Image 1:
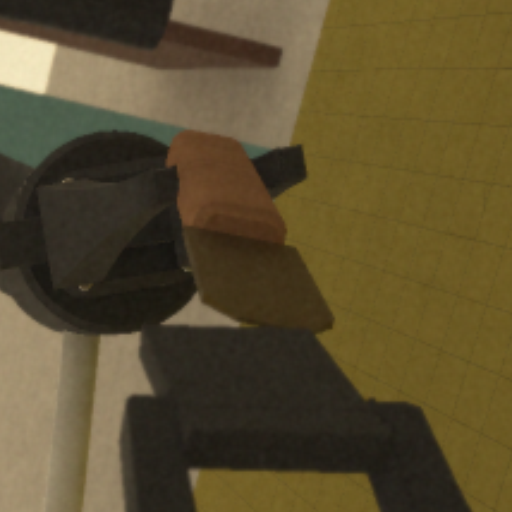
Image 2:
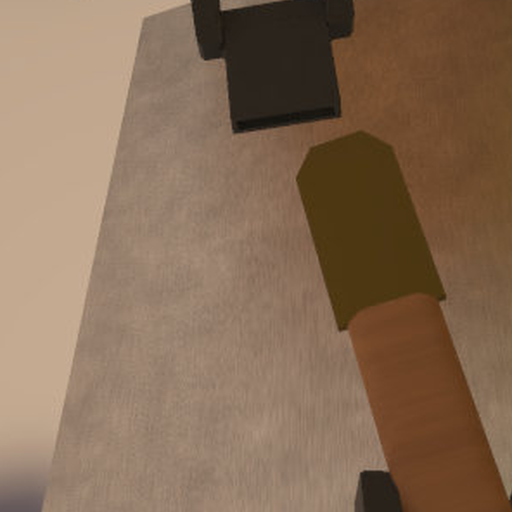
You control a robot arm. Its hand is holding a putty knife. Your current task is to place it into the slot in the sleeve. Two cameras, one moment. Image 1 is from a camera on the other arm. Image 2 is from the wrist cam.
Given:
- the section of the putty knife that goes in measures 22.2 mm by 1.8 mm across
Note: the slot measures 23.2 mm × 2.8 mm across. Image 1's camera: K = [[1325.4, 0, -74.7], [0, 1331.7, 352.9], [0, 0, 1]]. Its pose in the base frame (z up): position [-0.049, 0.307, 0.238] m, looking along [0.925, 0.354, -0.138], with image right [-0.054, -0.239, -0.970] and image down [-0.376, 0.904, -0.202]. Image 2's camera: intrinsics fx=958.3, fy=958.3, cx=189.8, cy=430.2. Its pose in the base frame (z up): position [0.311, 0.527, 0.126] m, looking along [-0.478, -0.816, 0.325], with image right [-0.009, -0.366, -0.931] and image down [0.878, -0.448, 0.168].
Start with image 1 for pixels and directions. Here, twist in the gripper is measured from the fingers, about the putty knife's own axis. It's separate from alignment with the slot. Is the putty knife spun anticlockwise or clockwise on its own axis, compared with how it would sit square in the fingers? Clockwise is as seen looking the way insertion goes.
anticlockwise
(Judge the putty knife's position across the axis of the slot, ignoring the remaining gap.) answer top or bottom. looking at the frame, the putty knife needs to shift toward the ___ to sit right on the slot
top
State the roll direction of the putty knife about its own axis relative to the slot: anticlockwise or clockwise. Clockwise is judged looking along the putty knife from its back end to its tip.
anticlockwise
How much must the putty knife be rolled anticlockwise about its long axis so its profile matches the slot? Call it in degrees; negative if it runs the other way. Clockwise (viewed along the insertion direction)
-8.1
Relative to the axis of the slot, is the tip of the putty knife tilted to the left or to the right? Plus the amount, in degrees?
left, 6.0°
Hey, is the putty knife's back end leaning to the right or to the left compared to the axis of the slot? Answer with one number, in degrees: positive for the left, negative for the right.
-6.0
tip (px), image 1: (274, 326)
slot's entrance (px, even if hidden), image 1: (223, 342)
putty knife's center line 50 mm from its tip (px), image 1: (238, 240)
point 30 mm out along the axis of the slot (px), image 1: (187, 281)
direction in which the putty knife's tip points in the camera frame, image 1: [-0.10, 0.36, -0.93]
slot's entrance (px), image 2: (286, 118)
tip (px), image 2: (336, 140)
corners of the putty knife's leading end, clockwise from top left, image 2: (310, 147), (361, 130), (362, 132), (310, 150)
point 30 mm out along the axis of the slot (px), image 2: (298, 214)
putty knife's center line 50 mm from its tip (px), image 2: (391, 311)
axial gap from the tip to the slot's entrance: 10.6 mm
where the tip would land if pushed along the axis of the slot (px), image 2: (330, 107)
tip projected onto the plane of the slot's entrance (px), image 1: (291, 350)
